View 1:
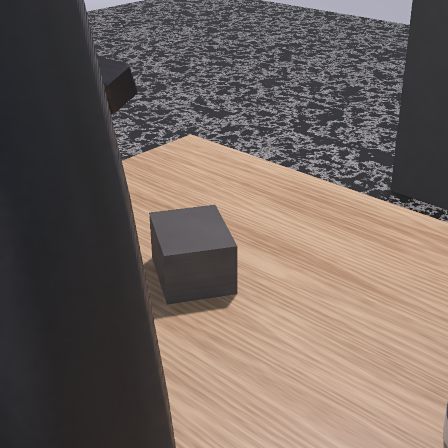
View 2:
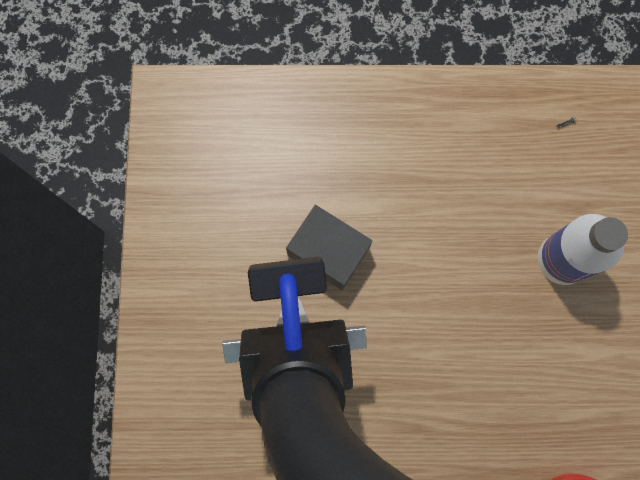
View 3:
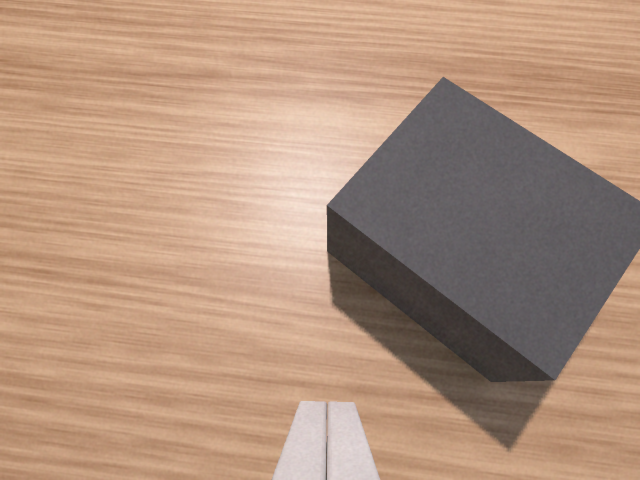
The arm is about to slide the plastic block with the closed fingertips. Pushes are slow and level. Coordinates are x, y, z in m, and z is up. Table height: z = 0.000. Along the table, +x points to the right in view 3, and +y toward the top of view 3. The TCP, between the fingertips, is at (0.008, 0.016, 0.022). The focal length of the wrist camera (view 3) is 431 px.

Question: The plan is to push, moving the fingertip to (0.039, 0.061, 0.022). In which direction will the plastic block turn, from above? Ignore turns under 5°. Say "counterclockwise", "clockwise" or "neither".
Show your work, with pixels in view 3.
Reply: The push goes from (327, 417) to (426, 257).
In view 3, it goes mostly up.
The center of mass is at (468, 235).
The push's line passes left of the center of mass.
Pushing up, left of the center of mass, turns it clockwise.
Answer: clockwise

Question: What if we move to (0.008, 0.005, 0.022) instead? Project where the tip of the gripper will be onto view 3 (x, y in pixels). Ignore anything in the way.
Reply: (327, 465)

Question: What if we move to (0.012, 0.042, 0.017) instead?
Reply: (338, 323)

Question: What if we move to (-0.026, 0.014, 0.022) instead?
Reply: (200, 426)
